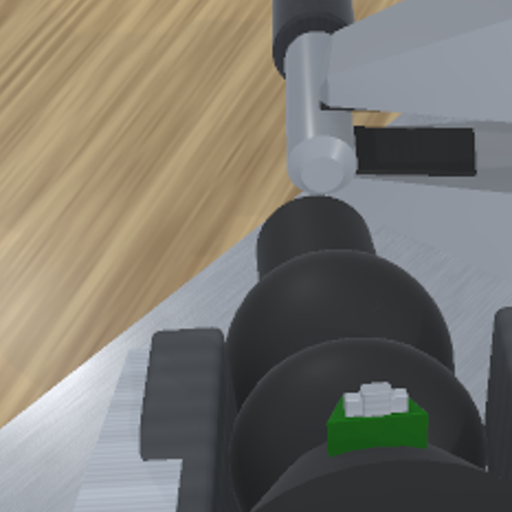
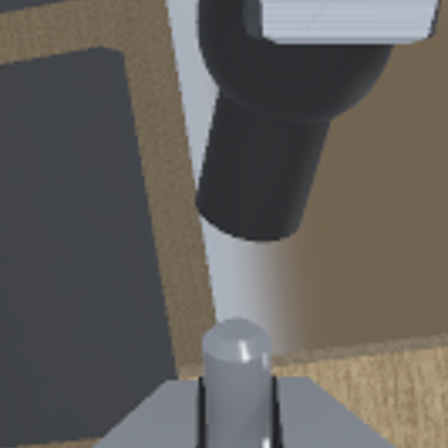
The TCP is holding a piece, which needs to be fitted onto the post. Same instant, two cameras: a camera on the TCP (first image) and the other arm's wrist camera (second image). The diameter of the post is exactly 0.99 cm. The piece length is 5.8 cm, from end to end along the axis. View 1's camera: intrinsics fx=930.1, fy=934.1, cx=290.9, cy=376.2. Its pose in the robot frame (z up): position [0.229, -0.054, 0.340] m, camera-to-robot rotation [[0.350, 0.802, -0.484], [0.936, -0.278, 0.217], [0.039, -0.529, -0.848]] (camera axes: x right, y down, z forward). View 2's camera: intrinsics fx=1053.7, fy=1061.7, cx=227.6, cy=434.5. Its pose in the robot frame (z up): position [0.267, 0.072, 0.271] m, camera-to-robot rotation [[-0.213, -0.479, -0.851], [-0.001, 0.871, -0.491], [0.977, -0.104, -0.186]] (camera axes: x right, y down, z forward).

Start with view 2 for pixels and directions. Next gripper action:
Tilt the piece's back end 13° to the left and 4° further from the camera, pivoting on its leading end. Shift the piece 1.9 mm to the left and 1.7 mm nearer to the camera. Then push it straight on.
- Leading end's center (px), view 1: [313, 248]
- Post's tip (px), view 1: [322, 174]
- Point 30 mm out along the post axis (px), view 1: [331, 328]
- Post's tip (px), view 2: [236, 329]
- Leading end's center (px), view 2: [247, 210]
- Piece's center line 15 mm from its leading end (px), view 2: [274, 107]
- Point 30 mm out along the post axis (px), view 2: [231, 129]
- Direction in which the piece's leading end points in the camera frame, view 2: [-0.20, 0.69, 0.69]
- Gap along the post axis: 17.8 mm
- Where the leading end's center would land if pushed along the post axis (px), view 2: [249, 322]
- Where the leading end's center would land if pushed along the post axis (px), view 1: [309, 163]
